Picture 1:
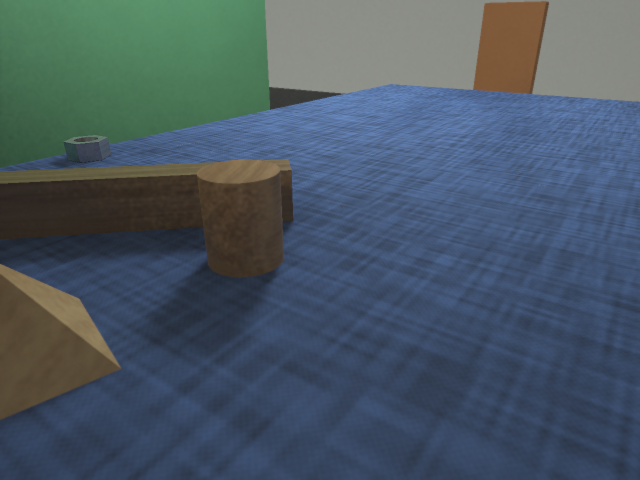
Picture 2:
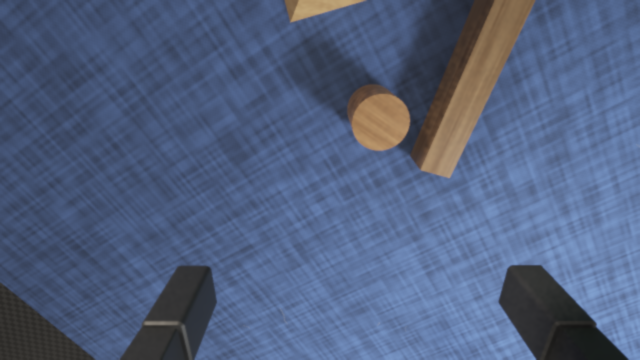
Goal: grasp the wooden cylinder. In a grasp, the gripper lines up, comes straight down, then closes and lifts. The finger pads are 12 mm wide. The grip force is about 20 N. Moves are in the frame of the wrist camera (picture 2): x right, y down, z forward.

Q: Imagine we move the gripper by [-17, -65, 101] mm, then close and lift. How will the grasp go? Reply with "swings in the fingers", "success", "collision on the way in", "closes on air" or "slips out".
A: collision on the way in

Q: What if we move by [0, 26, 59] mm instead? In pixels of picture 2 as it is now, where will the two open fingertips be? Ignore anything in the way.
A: [254, 300] and [432, 300]

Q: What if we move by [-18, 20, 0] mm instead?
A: [152, 352] and [439, 352]
